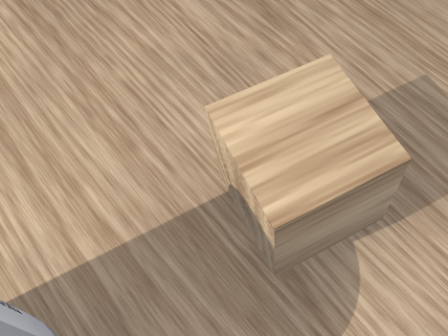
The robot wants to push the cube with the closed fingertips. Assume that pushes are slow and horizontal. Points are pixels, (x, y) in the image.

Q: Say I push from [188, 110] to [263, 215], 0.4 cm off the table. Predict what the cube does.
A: It slides, and turns counterclockwise by about 35° (seen from above).
